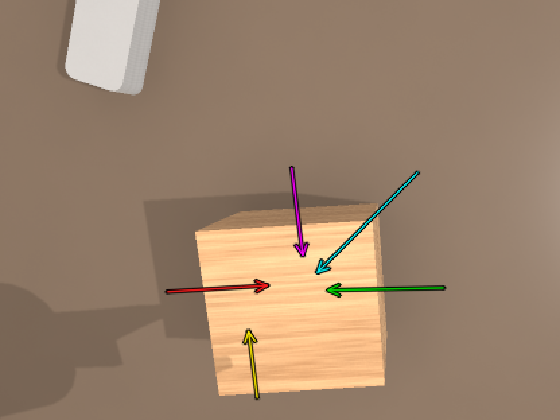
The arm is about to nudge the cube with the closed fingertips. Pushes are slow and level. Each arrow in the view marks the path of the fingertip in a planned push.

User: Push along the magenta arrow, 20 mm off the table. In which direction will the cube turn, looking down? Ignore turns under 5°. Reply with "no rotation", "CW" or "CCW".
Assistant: no rotation

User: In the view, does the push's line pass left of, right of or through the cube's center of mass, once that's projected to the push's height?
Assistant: Through it

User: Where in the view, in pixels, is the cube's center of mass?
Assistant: (305, 290)

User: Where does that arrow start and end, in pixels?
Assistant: From (291, 167) to (302, 255)
